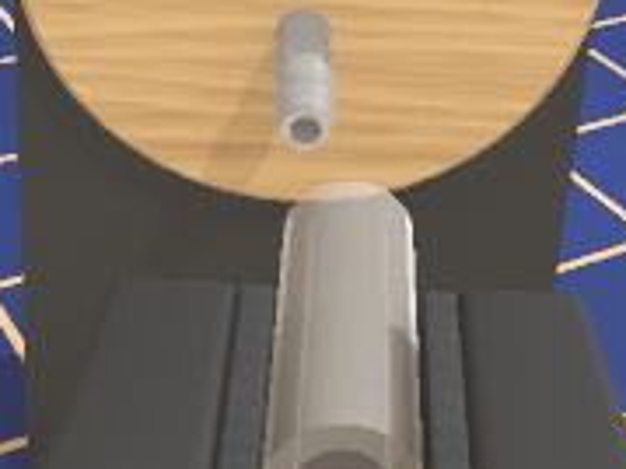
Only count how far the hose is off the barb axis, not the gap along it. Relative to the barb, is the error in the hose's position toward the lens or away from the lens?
Toward the lens
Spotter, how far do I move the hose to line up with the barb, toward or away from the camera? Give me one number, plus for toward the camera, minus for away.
-3.2 mm
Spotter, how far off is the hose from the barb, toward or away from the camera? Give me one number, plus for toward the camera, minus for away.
+3.2 mm
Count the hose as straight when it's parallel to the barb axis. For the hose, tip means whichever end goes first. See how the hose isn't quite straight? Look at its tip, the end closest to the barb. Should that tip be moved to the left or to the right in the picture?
Left
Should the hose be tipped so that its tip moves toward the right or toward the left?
Its tip should move toward the left.
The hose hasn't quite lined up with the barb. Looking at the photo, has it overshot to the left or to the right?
It has overshot to the right.
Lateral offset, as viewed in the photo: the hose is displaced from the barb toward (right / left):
Right
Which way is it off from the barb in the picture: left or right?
Right
